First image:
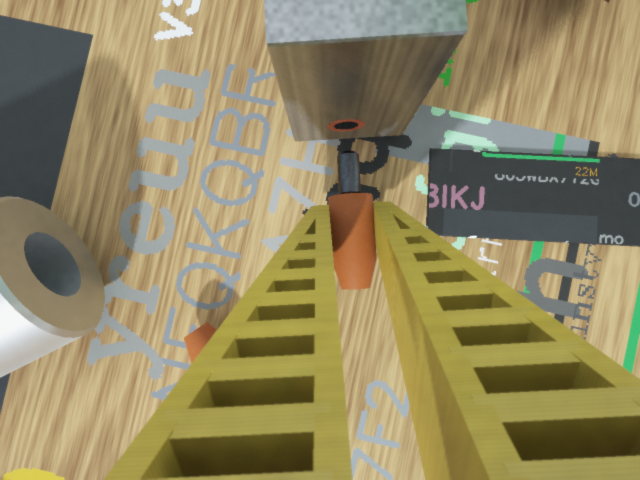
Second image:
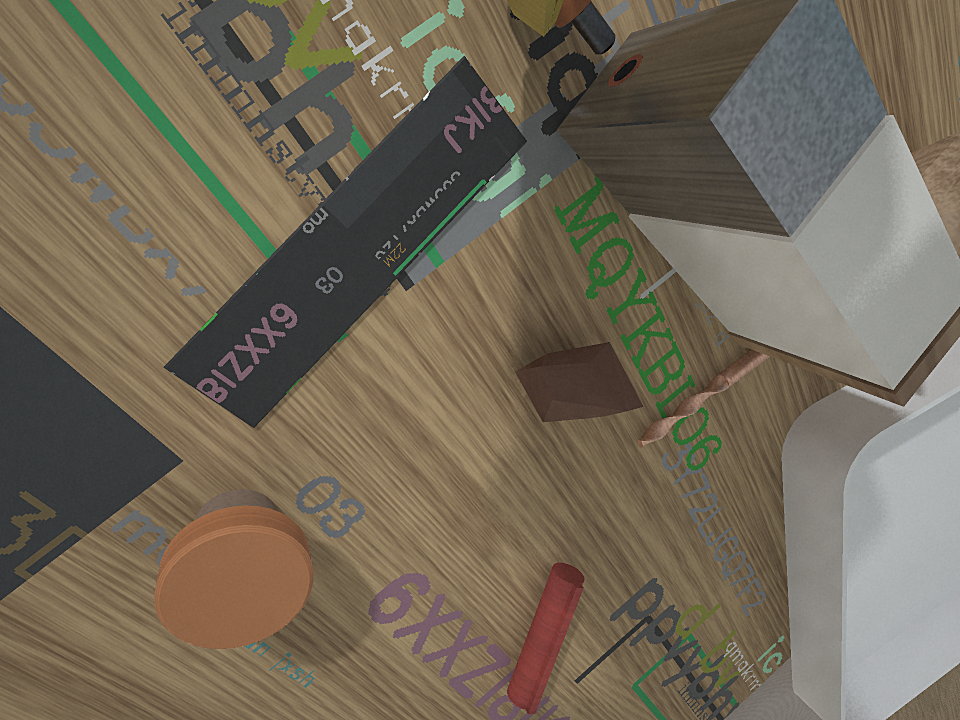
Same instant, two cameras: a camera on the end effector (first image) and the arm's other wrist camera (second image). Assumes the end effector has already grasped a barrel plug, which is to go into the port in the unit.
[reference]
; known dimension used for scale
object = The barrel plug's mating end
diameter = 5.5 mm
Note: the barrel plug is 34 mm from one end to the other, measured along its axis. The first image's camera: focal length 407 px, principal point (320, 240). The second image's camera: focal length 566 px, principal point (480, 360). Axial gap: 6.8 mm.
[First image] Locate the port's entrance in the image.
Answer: (346, 125)
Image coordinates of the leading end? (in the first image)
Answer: (347, 152)
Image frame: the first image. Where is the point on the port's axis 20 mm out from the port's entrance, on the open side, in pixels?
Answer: (350, 205)
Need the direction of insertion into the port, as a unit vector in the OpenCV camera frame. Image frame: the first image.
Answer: [-0.06, -1.00, 0.04]
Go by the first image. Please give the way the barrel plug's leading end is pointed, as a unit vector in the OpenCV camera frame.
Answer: [-0.06, -1.00, 0.04]
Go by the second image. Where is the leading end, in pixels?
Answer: (607, 47)
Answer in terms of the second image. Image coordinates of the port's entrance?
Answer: (625, 70)
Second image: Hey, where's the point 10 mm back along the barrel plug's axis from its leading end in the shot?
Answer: (580, 10)
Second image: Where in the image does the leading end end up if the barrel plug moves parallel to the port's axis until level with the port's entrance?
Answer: (624, 70)
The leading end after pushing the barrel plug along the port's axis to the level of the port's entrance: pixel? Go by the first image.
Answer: (346, 125)
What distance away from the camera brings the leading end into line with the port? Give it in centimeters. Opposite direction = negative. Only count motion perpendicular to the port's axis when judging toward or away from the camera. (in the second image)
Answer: 0.0
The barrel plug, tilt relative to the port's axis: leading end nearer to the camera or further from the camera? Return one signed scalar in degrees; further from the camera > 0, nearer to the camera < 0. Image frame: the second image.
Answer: 0
